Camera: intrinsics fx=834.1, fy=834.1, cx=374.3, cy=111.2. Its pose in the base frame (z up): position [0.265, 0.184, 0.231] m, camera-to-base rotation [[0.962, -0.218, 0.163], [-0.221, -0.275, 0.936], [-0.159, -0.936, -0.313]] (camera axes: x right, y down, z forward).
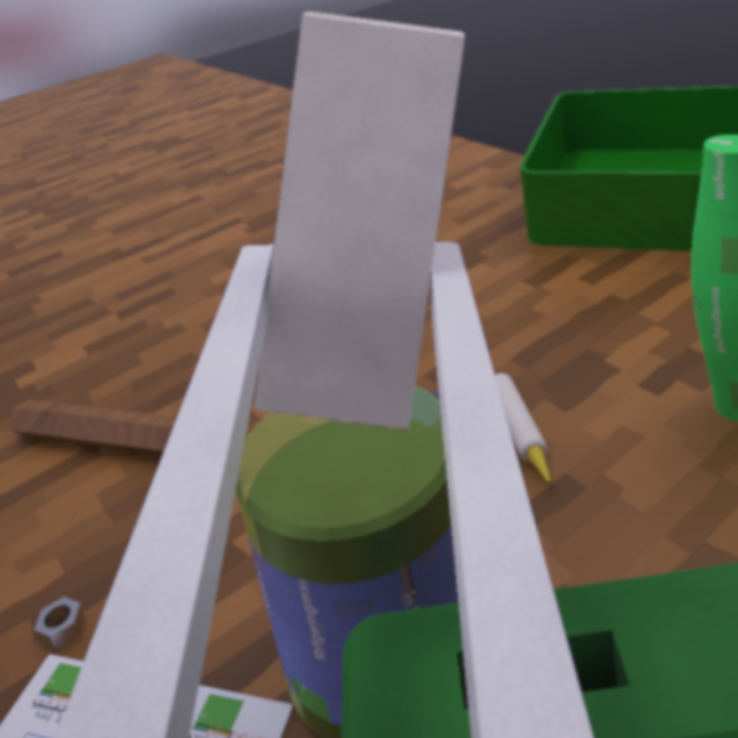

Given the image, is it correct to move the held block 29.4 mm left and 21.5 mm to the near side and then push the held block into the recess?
Not yet. That move goes the wrong way. Tilt the held block's upper end 17° left and 12° to the near side, pivoting on its bottom. Roll it 2° counterclockwise, as seen from its upper end. Shift the held block 29.4 mm right and 21.5 mm to the near side. Then guide it straight in.
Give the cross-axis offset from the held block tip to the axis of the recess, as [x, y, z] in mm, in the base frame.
[25.8, -25.8, 0.0]
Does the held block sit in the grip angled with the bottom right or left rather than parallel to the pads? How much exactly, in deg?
9° left
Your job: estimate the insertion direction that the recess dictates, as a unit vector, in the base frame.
[0.00, 0.00, -1.00]
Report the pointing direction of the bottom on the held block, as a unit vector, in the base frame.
[-0.33, -0.16, -0.93]
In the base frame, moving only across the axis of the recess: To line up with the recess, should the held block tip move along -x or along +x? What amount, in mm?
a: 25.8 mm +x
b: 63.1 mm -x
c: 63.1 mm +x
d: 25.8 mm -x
a
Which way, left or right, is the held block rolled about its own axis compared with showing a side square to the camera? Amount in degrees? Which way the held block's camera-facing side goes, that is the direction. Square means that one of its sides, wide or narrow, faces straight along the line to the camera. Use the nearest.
0°
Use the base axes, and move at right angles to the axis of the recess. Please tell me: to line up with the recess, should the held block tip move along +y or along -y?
-y
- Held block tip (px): (332, 409)
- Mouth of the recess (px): (540, 668)
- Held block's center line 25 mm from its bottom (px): (349, 280)
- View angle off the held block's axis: 65°
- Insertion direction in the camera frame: [0.16, 0.94, 0.31]
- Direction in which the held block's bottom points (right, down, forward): [-0.13, 0.99, 0.09]
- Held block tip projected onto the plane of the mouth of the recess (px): (372, 596)
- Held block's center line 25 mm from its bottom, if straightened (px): (308, 293)
